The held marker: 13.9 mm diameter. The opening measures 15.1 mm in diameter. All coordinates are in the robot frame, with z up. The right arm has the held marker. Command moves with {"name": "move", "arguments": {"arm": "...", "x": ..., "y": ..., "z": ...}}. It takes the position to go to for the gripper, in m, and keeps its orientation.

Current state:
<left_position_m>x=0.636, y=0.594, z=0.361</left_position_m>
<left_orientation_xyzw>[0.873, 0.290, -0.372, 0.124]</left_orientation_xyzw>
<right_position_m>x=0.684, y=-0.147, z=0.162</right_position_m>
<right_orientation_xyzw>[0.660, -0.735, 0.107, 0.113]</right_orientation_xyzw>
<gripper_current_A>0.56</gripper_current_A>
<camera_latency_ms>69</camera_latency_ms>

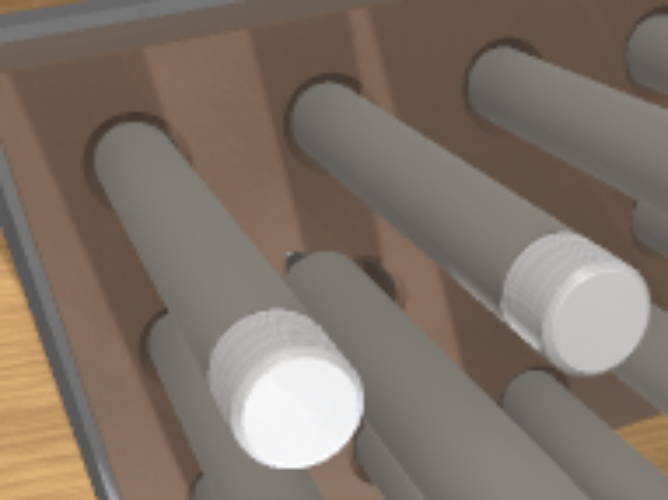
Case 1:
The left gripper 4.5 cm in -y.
{"name": "move", "arguments": {"arm": "left", "x": 0.636, "y": 0.549, "z": 0.361}}

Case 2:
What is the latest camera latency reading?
69 ms
